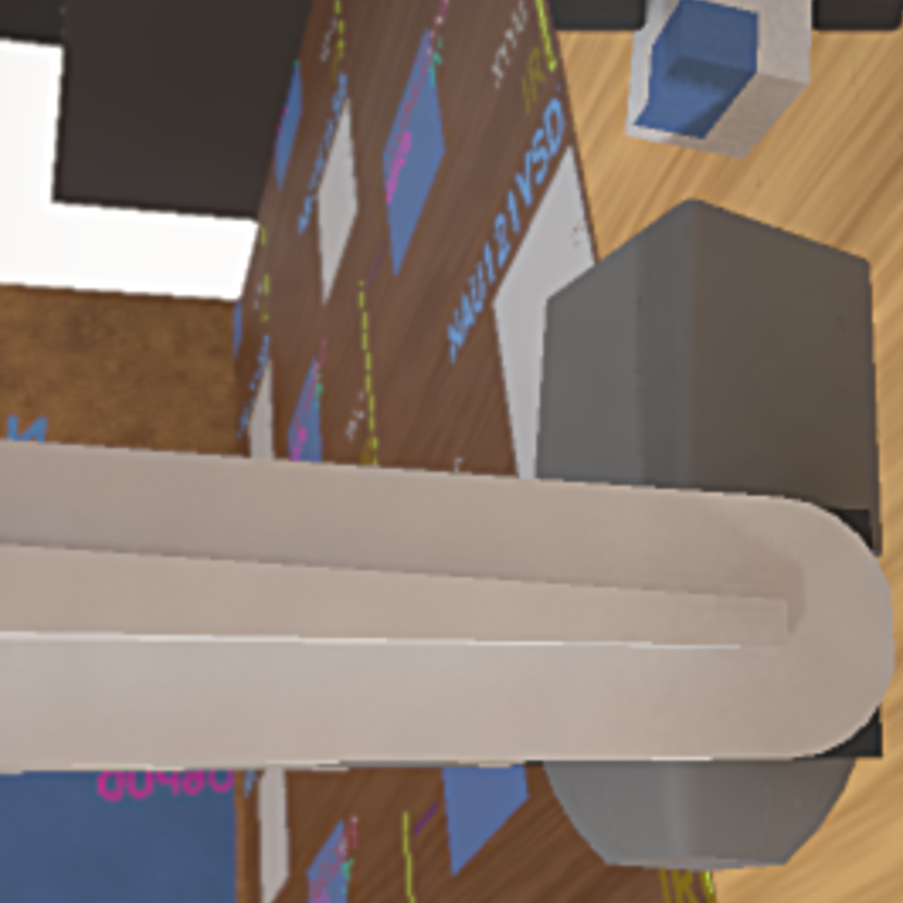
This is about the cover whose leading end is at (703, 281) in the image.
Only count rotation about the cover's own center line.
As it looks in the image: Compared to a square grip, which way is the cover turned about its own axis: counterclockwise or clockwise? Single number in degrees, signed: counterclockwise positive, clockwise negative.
-13
